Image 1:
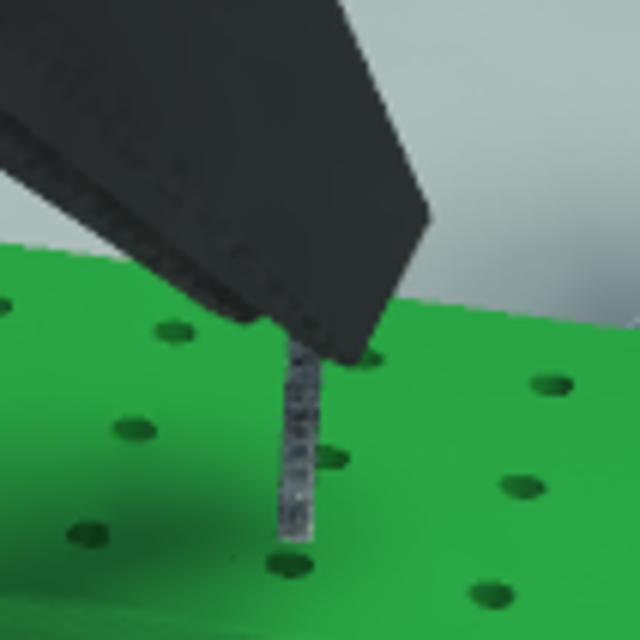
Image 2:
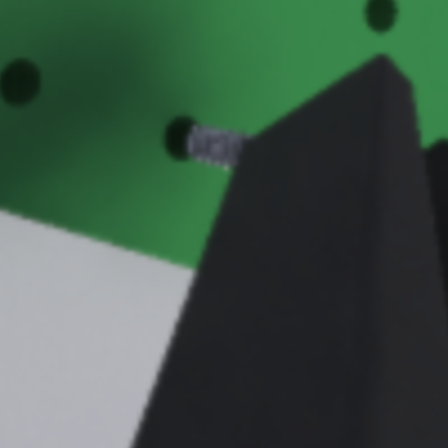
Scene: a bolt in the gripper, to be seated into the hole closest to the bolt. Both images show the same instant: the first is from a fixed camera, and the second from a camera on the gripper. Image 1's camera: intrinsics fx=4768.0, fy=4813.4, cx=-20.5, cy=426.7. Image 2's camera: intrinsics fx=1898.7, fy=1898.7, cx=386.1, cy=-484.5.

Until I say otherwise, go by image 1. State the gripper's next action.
It's lined up and straight, so slide it straight in.
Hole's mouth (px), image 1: [289, 564]
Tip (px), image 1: [294, 534]
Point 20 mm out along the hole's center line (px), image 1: [302, 349]
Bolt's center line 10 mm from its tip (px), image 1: [300, 427]
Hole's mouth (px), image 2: [182, 138]
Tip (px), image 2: [201, 143]
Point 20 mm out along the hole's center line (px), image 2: [303, 162]
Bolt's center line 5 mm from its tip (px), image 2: [230, 149]
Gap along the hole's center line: 2.9 mm
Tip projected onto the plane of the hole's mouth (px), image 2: [184, 140]
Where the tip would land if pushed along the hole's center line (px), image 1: [292, 565]
